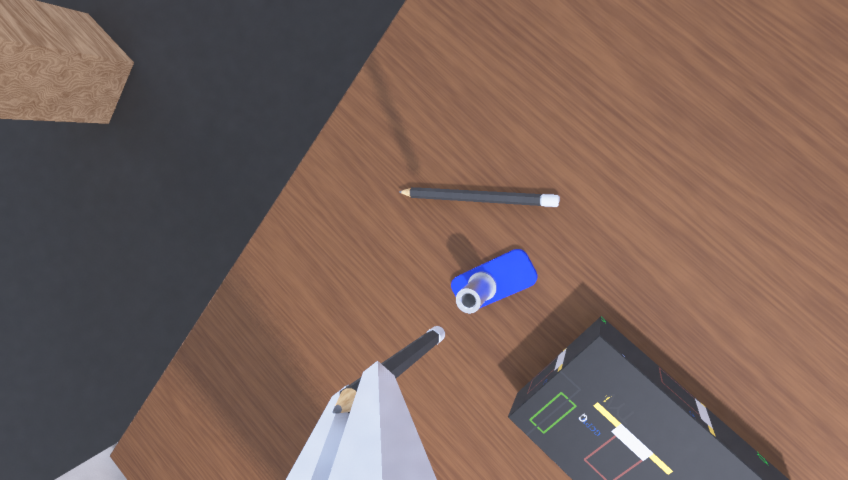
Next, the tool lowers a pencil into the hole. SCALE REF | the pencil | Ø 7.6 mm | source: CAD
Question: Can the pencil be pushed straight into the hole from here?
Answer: No. Tilt the pencil's rear end 6 degrees left and 12 degrees toward the bottom of the picture, pivoting on its leading end. Shift the pencil 3 mm left and 3 mm toward the bottom of the picture. Then guide it straight in.

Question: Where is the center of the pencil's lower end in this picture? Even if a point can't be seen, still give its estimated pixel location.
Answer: (438, 333)

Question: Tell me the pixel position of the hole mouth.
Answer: (468, 300)

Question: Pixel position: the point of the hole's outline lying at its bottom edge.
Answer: (467, 308)

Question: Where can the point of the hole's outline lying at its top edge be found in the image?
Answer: (468, 293)

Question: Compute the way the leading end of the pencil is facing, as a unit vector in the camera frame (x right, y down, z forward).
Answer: [0.28, 0.03, 0.96]

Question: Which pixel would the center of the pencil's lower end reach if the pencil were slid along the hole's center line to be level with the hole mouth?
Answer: (473, 296)
